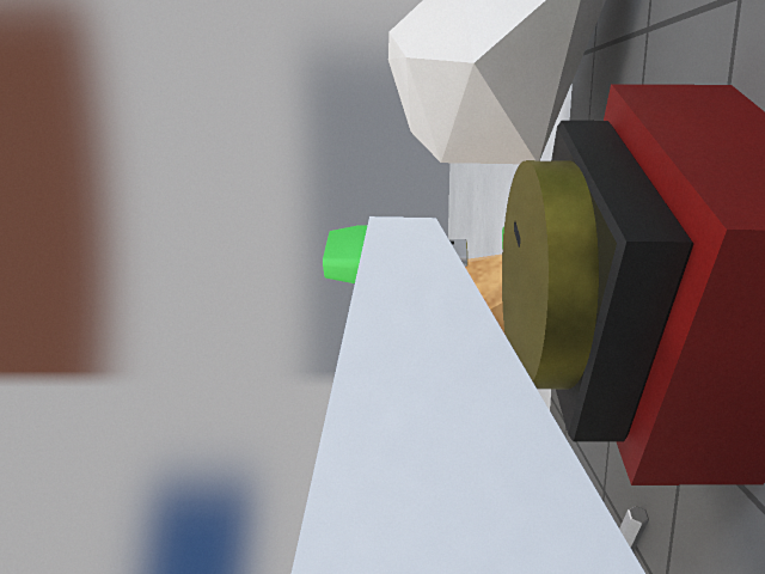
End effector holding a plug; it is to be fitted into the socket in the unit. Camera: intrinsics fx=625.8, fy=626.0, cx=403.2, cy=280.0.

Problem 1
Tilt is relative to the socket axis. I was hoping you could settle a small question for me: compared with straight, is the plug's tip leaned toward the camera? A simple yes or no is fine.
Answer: Yes

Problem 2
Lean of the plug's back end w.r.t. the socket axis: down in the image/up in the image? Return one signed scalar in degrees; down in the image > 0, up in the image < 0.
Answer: +1

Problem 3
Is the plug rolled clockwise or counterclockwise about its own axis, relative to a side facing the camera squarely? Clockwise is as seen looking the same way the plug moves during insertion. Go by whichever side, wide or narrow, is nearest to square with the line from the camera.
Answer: clockwise

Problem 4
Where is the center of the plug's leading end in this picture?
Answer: (467, 252)

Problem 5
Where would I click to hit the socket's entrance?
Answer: (517, 233)

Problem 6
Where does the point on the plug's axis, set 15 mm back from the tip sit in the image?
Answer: (396, 253)

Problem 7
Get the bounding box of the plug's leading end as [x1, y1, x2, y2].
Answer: [466, 238, 468, 266]

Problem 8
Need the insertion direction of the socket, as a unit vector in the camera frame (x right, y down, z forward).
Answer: [1.00, 0.00, 0.01]

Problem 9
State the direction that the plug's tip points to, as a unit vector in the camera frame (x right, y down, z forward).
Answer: [1.00, -0.01, -0.06]

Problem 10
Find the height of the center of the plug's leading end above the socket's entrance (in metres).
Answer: 0.011

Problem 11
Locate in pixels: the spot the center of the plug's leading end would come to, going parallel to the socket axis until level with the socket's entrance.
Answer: (518, 252)
